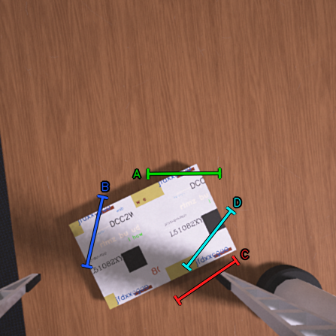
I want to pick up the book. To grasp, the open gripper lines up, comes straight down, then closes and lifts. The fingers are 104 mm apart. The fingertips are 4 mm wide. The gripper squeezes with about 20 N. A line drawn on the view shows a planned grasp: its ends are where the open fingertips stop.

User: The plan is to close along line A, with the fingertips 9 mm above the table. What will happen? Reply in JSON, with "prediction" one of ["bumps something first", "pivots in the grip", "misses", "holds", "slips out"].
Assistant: {"prediction": "slips out"}
